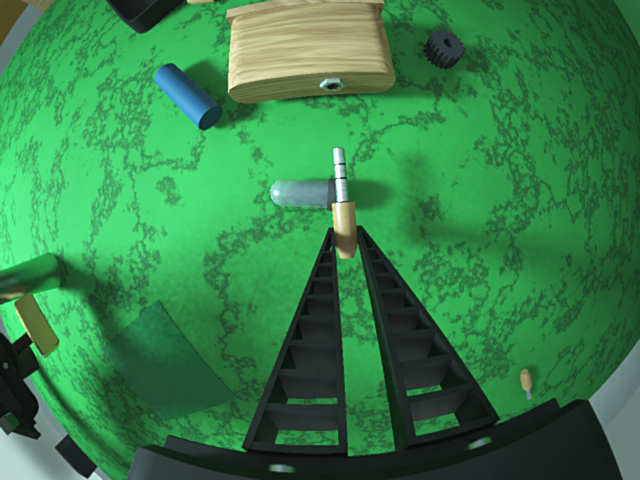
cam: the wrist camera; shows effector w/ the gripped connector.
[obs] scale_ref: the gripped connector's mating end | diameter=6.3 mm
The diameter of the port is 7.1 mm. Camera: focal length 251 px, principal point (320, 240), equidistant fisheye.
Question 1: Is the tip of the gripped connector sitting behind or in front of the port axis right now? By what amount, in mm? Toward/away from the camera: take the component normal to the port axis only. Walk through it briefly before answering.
Tip at (338, 148), port at (333, 86)
Gap along the axis ≈ 38.7 mm
Pushed straight in, it lands at (332, 84)
Its miss has a component of 1.9 px toward the viewer
Scale that way ≈ 0.74 px/mm
Offset = 1.9 / 0.74 = 2.6 mm
Final answer: 2.6 mm in front

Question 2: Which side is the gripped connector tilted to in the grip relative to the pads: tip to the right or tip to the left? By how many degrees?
0 deg

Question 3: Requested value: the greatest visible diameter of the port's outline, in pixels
12

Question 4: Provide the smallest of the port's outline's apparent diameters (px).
5

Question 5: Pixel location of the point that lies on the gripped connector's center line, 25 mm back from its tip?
(342, 193)

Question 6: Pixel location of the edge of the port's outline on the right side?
(339, 86)

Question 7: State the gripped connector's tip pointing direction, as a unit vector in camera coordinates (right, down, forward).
[-0.08, -0.99, -0.11]

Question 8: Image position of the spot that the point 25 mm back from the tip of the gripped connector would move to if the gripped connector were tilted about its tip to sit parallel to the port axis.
(342, 193)
